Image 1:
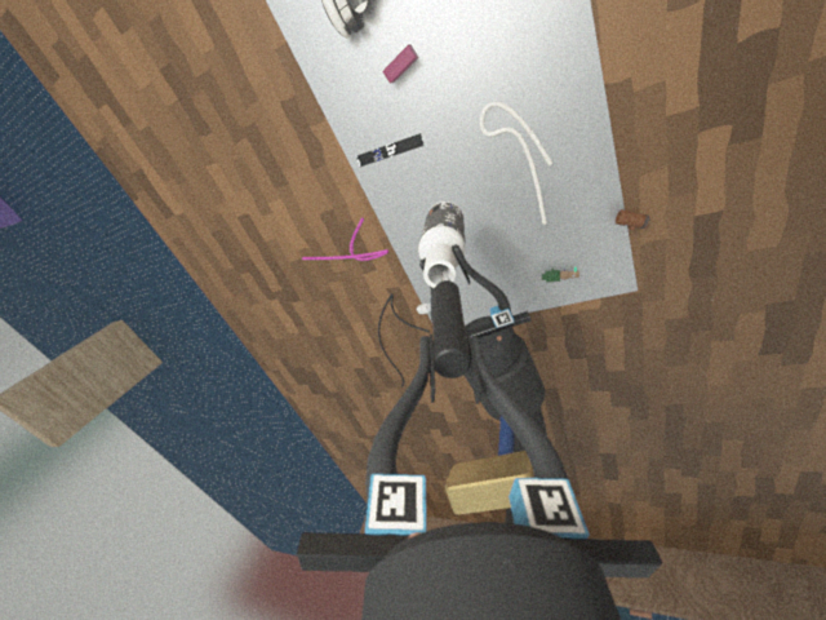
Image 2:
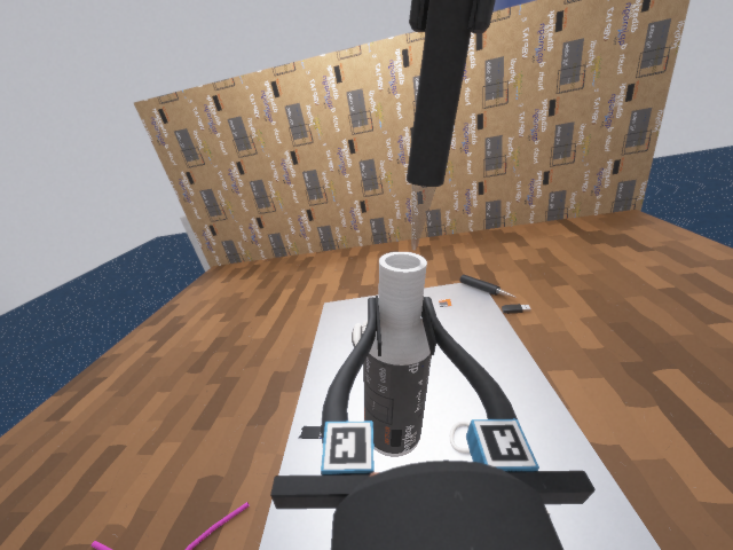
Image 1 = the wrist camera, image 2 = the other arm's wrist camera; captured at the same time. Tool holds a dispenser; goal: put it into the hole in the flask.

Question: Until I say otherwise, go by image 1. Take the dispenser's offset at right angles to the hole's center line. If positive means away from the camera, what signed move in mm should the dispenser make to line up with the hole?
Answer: +5 mm
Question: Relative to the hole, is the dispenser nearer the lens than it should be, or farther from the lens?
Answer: Nearer
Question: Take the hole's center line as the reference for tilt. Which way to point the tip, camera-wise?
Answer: Toward the camera.
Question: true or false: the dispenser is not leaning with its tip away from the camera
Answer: false
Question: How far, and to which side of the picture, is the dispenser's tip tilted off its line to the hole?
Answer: 3° to the left
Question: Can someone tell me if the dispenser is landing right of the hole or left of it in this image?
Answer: It's landing right of it.
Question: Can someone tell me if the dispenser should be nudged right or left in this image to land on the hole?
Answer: It should be nudged left.
